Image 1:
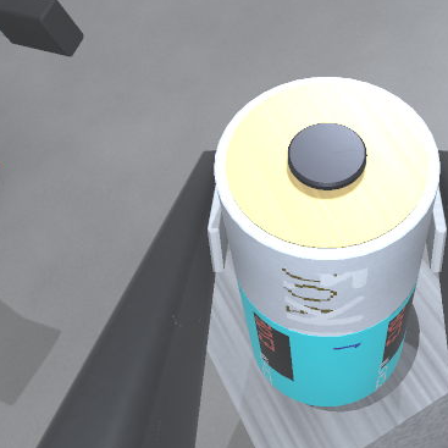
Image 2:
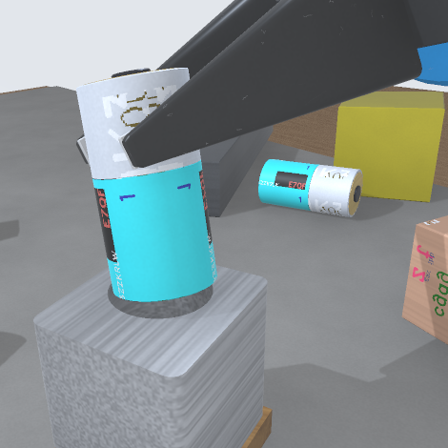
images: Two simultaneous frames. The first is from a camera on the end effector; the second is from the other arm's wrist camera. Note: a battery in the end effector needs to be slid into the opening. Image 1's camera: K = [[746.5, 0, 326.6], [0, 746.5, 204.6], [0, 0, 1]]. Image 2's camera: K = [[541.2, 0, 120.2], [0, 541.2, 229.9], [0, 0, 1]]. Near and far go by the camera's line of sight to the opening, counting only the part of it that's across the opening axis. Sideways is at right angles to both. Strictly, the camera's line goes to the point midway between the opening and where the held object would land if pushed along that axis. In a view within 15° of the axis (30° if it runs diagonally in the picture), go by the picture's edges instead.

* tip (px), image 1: (327, 332)
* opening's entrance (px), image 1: (342, 335)
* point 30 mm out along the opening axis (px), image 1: (299, 254)
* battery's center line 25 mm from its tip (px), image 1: (327, 262)
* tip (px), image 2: (164, 283)
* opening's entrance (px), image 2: (159, 289)
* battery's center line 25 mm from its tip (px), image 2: (148, 184)
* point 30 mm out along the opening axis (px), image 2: (153, 176)
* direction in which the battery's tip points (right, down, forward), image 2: [0.17, 0.96, 0.21]
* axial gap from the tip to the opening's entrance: 0.3 cm
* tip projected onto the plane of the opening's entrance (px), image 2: (165, 292)
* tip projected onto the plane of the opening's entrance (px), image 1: (330, 338)
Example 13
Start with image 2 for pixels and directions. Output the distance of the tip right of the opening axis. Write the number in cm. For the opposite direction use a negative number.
+0.1
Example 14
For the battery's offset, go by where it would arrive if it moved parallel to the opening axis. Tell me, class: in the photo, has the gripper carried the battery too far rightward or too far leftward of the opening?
It has carried it too far rightward.
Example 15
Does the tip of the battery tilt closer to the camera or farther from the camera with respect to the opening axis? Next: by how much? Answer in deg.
11° closer
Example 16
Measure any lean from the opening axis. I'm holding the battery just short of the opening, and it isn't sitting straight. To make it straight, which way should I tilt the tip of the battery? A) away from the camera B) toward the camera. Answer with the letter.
A
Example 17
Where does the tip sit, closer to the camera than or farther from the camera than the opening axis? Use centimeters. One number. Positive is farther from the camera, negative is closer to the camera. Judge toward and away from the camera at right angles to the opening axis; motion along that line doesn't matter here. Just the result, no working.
-0.2
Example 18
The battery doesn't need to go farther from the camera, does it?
Yes, it does.
